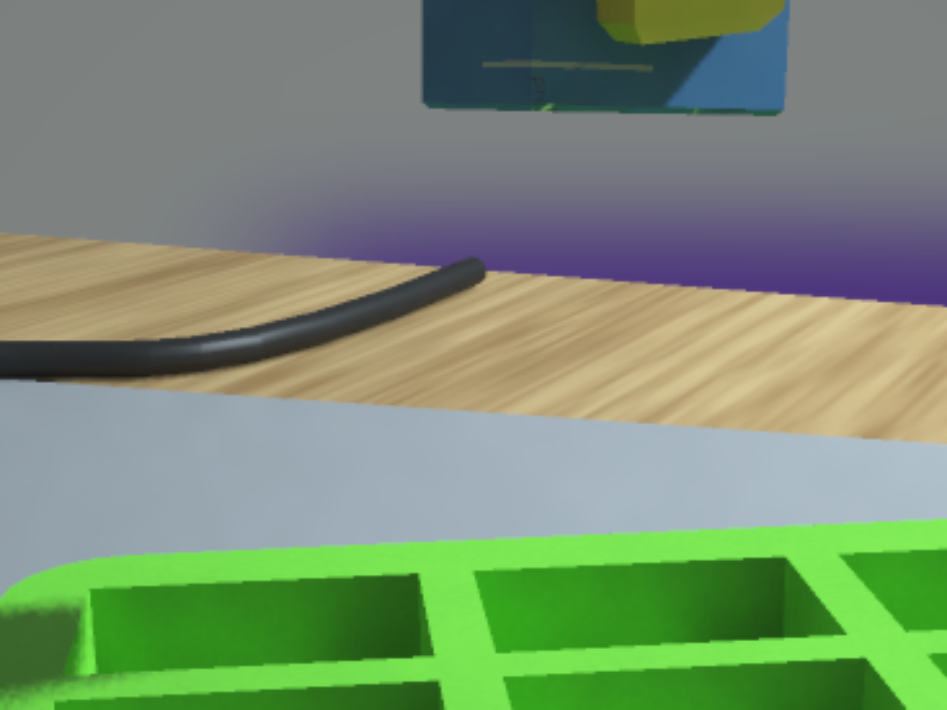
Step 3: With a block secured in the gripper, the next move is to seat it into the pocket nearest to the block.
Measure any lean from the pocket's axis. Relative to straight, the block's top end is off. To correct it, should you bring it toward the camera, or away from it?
toward
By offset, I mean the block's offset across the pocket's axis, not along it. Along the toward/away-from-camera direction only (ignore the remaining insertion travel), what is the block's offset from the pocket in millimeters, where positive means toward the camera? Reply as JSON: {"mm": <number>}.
{"mm": 1.8}
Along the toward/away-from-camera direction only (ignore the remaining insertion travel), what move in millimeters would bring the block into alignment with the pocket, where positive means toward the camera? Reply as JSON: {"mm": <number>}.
{"mm": -1.8}
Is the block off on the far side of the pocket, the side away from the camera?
No
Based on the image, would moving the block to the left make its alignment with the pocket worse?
Yes
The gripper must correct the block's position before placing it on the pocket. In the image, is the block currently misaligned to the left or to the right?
To the left
